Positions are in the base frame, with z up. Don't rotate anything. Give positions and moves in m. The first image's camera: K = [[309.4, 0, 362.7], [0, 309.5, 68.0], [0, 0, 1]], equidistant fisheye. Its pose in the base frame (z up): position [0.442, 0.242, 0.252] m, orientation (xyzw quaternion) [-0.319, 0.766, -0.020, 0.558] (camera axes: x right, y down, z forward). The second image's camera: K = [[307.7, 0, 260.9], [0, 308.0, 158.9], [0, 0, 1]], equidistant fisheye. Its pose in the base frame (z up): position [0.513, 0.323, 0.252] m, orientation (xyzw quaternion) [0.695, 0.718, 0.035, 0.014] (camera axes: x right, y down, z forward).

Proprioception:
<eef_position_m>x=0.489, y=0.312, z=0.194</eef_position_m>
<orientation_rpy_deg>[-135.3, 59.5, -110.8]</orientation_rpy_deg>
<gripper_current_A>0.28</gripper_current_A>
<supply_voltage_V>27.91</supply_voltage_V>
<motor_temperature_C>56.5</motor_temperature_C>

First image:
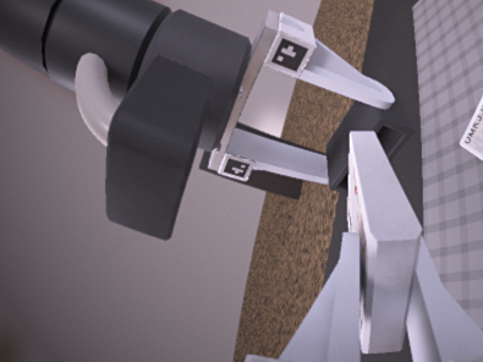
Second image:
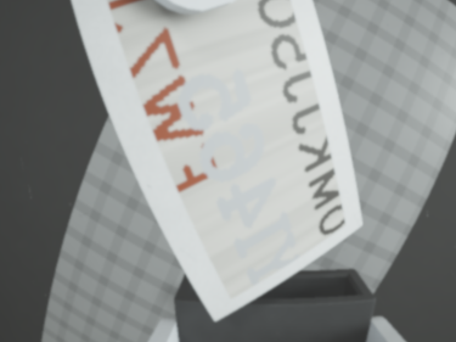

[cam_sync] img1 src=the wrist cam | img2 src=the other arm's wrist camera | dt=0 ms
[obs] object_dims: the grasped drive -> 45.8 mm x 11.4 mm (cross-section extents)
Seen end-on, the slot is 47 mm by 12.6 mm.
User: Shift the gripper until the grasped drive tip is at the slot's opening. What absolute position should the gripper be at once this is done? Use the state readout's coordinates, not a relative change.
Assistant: x=0.498, y=0.310, z=0.187

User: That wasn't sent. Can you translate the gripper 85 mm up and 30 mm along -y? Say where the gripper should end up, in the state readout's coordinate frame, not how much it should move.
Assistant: x=0.489, y=0.282, z=0.279
